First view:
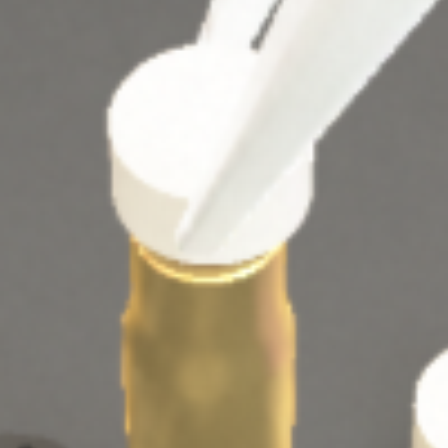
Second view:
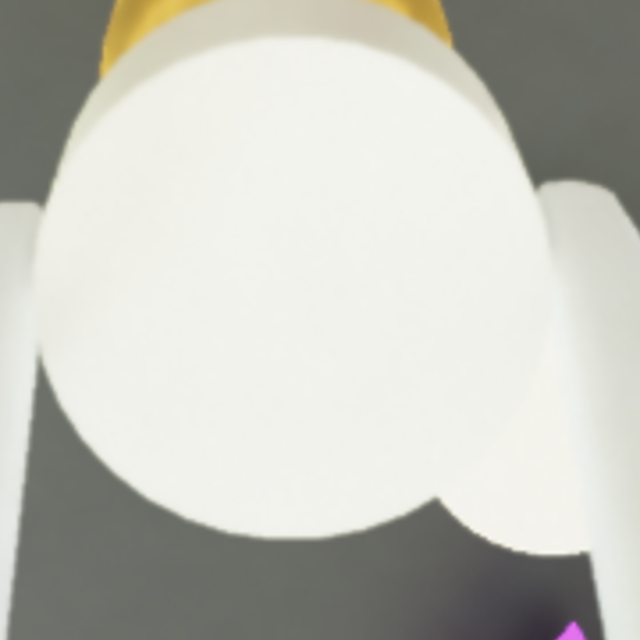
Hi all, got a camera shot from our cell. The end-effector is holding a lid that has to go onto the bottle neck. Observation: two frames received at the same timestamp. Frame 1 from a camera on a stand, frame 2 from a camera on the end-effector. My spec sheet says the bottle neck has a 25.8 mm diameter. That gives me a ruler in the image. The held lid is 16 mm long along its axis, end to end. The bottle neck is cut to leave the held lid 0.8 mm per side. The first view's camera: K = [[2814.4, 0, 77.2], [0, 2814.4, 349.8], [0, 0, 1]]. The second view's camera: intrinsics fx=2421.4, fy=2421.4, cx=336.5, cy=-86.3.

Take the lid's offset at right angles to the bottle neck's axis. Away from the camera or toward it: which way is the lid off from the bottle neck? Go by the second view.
away
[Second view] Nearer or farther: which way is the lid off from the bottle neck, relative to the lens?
Farther
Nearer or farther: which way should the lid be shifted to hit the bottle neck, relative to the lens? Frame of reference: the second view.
Nearer
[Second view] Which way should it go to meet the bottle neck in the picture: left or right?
Left
